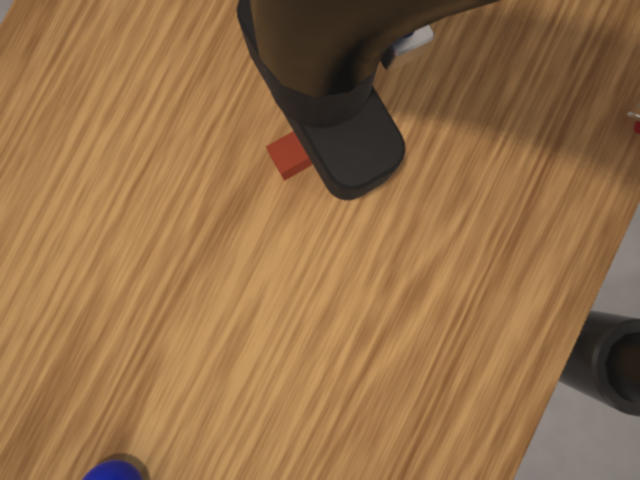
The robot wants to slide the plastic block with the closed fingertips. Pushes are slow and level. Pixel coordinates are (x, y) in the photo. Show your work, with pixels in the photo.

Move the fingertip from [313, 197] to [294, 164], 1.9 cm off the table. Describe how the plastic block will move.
Center of mass: [289, 156]
The line of the push goes through the center of mass.
That leaves almost no lever to turn it.
Answer: It slides along with almost no turn.
